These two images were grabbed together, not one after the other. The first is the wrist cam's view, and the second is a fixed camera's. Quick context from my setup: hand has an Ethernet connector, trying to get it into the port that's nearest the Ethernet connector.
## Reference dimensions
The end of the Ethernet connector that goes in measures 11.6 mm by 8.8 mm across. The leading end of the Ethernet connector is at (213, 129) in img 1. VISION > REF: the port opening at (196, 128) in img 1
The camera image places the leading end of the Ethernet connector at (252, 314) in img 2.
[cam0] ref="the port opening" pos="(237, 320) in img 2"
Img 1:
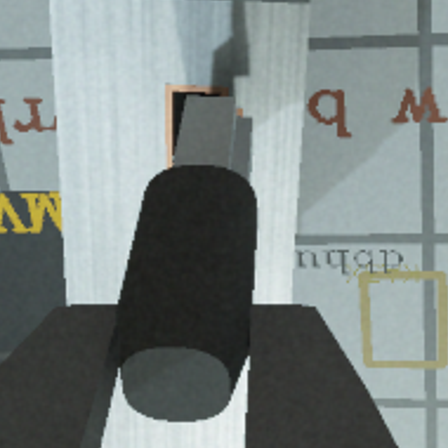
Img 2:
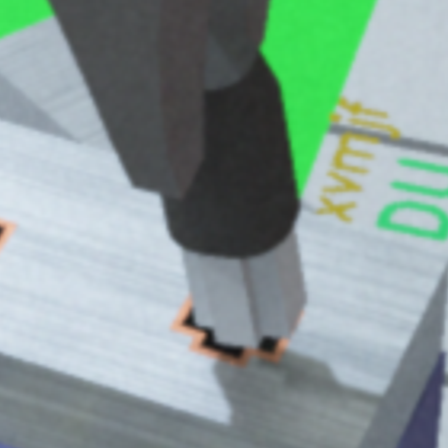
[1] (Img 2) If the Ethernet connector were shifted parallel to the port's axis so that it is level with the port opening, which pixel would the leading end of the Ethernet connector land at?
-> (252, 344)

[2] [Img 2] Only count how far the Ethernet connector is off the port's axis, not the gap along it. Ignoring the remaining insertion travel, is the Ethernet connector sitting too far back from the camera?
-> No.

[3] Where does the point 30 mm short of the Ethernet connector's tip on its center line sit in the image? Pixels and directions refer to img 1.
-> (186, 312)

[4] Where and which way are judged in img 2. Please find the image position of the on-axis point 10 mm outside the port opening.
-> (237, 262)

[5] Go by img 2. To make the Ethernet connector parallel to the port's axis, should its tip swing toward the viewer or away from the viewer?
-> away

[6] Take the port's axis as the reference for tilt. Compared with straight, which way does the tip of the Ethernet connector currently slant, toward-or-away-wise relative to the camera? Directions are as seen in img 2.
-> Toward the camera

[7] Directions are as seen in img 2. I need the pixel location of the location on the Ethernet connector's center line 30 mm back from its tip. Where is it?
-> (215, 117)

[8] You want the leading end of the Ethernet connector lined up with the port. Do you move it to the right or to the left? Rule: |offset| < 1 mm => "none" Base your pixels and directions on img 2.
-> left

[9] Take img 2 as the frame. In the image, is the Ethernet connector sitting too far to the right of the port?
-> Yes

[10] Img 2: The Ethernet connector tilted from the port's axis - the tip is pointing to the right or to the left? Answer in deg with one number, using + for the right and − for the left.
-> 8.3

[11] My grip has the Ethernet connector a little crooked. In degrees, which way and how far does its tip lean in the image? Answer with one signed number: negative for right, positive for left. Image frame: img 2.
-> -8.3°

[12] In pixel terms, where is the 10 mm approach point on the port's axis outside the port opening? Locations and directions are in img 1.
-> (188, 166)

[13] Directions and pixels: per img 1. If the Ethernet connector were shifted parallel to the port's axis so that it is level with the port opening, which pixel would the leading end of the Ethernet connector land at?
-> (216, 110)

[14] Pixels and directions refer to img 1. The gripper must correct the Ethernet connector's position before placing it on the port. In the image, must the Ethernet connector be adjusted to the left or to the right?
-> To the left

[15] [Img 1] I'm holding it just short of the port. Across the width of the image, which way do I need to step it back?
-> To the left.
